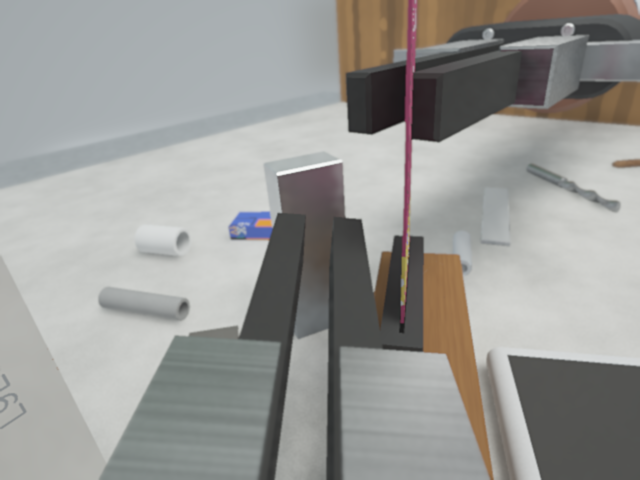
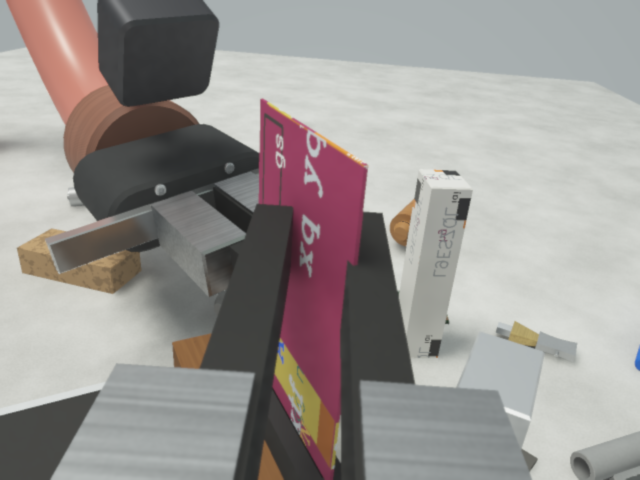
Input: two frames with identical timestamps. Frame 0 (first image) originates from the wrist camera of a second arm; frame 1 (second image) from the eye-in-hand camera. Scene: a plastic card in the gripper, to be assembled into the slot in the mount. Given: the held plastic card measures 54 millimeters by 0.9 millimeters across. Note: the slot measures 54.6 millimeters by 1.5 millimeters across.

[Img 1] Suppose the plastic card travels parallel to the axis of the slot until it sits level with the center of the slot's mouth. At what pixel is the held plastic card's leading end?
(405, 273)

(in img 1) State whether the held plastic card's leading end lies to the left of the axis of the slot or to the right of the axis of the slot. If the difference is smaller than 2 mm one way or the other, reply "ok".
ok

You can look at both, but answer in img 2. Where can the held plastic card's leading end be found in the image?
(289, 413)

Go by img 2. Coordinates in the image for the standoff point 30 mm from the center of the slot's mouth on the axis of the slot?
(288, 323)

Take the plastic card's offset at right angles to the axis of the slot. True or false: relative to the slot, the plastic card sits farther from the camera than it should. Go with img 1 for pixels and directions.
True

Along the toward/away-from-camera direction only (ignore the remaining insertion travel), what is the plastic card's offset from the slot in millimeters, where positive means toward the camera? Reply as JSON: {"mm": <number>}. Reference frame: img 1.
{"mm": -4}

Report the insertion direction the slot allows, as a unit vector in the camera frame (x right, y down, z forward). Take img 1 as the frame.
[0.07, 0.88, 0.46]

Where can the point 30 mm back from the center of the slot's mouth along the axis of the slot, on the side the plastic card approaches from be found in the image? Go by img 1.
(407, 196)

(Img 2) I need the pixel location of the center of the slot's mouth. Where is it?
(284, 405)

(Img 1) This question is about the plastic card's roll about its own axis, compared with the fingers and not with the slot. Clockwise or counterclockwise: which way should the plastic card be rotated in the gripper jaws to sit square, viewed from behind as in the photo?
Clockwise

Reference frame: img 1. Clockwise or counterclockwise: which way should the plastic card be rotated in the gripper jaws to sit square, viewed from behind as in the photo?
Clockwise

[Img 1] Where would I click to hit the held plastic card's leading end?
(405, 273)

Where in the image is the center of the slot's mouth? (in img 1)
(405, 279)

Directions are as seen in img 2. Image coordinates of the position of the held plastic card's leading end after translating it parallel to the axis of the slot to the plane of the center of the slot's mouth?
(288, 414)

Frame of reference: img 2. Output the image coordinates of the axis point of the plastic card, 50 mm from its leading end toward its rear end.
(297, 266)

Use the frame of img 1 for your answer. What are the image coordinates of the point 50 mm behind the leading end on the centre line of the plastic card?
(409, 126)

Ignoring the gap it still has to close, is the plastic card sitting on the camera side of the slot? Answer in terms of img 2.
Yes

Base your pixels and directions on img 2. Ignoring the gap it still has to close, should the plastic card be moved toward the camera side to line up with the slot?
No
